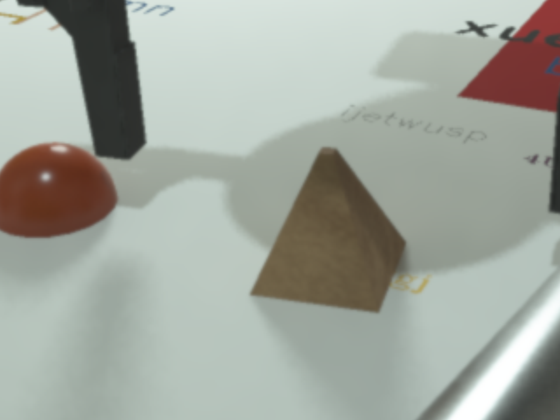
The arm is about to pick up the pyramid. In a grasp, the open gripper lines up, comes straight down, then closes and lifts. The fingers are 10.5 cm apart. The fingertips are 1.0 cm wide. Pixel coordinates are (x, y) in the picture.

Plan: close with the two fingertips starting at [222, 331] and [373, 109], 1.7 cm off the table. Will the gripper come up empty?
No.
